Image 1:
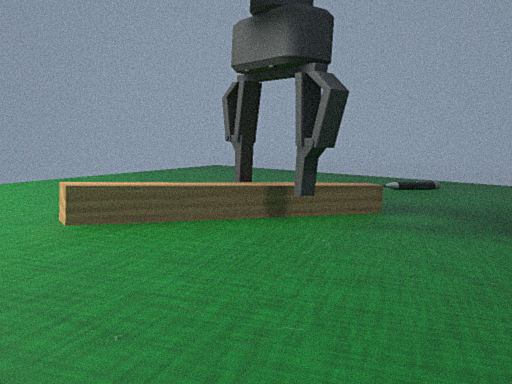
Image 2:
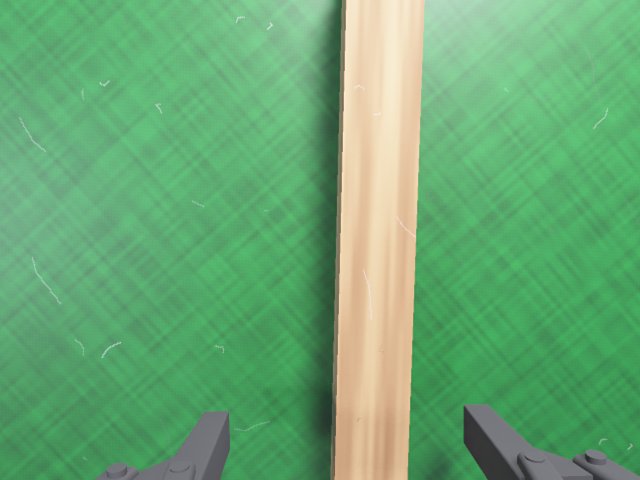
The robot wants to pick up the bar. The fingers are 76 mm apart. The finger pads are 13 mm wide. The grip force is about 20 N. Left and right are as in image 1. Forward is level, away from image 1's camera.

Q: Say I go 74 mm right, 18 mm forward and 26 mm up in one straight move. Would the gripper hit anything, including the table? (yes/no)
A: no
